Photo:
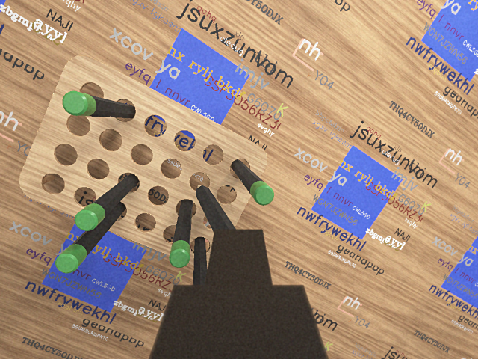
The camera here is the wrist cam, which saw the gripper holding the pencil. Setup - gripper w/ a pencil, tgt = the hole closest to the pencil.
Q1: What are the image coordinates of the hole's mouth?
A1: (199, 182)
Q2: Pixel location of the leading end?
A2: (198, 185)
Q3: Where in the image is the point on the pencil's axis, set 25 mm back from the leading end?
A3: (204, 195)
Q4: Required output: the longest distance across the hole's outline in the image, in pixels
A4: 20
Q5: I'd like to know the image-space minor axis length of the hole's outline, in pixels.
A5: 20
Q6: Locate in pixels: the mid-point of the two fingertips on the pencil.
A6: (238, 254)
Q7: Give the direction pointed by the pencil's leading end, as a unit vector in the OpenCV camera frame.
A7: [-0.28, -0.27, 0.92]
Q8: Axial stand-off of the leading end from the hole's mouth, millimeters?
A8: Hard to tell when looking along the axis: roughly 3 to 28 mm. A side view would help.
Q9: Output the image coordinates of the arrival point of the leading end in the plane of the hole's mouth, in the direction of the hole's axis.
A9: (198, 182)
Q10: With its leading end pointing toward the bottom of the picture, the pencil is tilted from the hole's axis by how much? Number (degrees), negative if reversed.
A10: -4.3
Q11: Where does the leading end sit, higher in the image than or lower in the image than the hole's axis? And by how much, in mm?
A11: 0.2 mm lower
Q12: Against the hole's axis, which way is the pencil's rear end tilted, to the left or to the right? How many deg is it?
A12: 8.8° right
